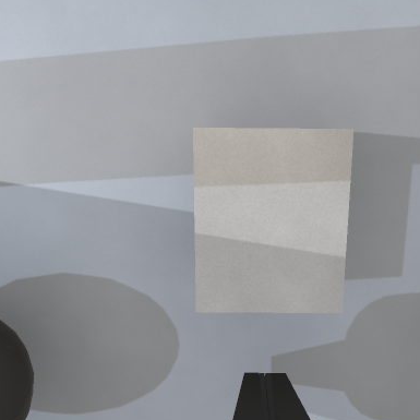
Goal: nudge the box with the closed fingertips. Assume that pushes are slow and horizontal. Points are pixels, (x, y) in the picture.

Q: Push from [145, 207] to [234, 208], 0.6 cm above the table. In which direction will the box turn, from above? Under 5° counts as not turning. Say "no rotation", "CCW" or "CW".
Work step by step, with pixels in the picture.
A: In the picture, it goes mostly right.
The center of mass is at [268, 215]. Projected to the push's height, it's at [266, 211].
The push's line passes through the center of mass.
Pushing right, through the center of mass, slides it with almost no turn.
Answer: no rotation
